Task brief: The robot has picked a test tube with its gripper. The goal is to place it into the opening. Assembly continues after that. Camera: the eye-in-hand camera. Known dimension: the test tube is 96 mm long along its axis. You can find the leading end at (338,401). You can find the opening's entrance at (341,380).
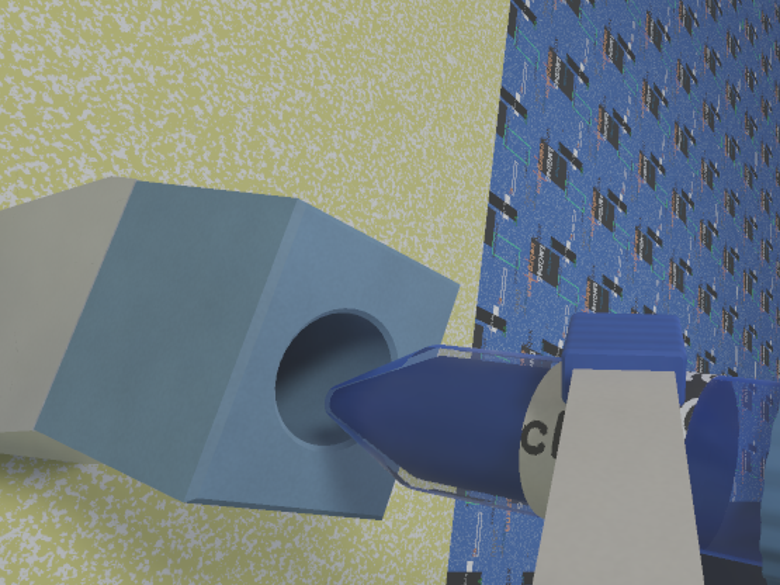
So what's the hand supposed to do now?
Swing the test tube's rear end 6° down in the image and 3° towards the camera, pivoting on its leading end. Shift the test tube 3.9 mm up in the image and 6.2 mm away from the camera. Then slide it straight in.
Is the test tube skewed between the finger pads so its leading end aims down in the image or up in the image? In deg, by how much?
down, 5°
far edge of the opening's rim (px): (390,396)
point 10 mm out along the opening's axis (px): (376,390)
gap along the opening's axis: 8.5 mm
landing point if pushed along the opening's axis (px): (308,392)
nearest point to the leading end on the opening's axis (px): (371,389)
